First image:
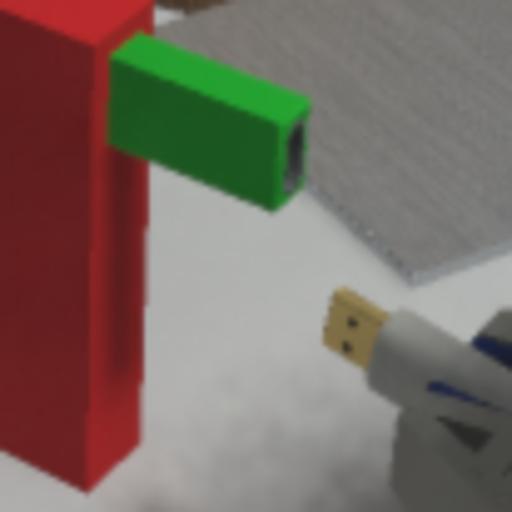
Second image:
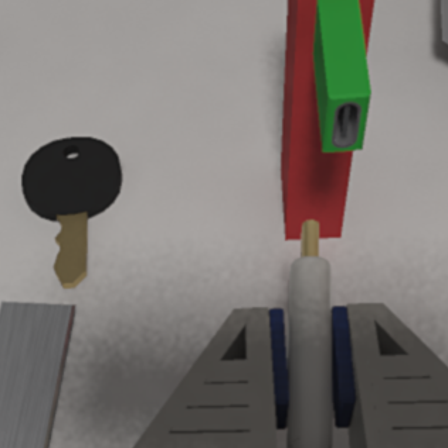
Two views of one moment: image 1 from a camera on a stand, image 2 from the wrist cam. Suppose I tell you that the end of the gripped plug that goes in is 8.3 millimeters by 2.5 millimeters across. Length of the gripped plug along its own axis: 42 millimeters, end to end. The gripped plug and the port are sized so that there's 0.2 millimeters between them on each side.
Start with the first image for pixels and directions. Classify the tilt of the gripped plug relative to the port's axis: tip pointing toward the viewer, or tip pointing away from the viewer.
toward

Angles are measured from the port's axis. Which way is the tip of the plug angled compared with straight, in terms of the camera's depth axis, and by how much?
Toward the camera, 2°

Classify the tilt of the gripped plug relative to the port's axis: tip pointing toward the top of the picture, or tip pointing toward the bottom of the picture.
up

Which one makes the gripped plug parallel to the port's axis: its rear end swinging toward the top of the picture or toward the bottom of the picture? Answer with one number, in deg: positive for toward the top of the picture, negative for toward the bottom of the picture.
7

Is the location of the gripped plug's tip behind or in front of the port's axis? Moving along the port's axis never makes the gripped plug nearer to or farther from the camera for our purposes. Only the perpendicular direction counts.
behind

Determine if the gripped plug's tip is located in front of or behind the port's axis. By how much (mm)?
behind, 5 mm
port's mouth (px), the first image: (294, 157)
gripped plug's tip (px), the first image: (331, 314)
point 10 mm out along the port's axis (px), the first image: (375, 190)
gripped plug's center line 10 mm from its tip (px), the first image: (408, 361)
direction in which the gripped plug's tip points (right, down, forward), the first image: [-0.73, -0.48, 0.48]
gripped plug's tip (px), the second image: (309, 232)
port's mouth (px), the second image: (346, 125)
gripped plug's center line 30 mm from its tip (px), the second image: (309, 410)
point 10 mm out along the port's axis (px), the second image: (352, 176)
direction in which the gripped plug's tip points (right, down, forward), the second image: [0.09, -0.92, 0.37]
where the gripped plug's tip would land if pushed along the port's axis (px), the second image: (306, 189)
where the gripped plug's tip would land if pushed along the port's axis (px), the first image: (262, 284)

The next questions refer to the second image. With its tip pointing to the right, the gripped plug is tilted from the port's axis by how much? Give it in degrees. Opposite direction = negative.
4

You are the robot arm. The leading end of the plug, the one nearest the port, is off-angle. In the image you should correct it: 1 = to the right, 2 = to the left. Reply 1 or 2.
2
